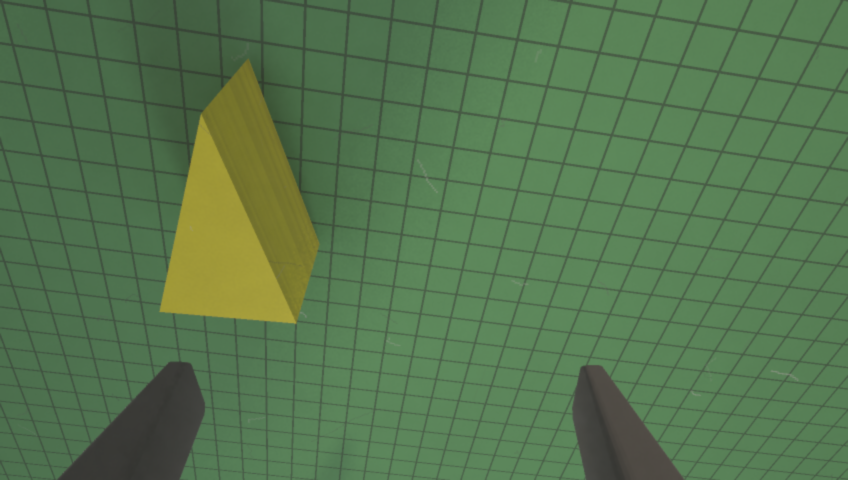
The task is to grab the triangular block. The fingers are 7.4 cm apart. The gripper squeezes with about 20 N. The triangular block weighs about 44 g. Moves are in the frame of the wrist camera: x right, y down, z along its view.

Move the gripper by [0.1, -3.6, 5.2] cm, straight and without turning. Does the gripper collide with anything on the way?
Yes

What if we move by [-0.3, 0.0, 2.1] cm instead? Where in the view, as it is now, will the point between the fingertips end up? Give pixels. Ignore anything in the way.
[379, 363]

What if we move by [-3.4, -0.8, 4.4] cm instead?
[271, 314]

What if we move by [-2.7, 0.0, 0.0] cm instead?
[247, 386]
